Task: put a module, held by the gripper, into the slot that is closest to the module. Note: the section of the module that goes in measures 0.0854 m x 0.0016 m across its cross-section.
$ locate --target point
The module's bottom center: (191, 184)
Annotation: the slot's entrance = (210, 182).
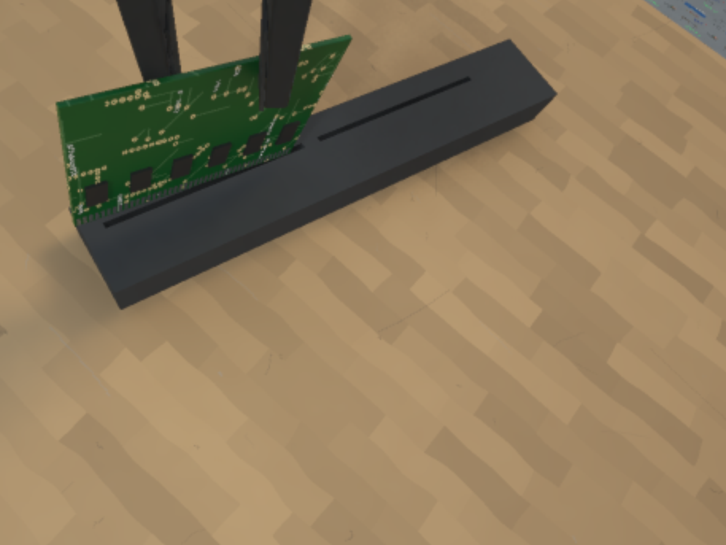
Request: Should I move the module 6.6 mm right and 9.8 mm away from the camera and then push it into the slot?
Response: Not yet. Tilt the module's back end 8.1 degrees left, pivoting on its bottom. Then make that move, and guide it straight in.
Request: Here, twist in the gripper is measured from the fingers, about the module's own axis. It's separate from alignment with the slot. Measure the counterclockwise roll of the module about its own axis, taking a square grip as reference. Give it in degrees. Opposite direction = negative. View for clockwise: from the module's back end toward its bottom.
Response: 30.1
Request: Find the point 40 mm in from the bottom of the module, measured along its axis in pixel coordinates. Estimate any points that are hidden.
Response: (217, 94)
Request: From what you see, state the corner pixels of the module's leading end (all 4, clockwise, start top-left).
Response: (78, 220), (283, 151), (285, 155), (81, 225)
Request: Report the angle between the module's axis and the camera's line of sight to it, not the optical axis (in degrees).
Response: 36.8 degrees
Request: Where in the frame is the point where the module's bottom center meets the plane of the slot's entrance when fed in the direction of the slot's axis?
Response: (191, 202)
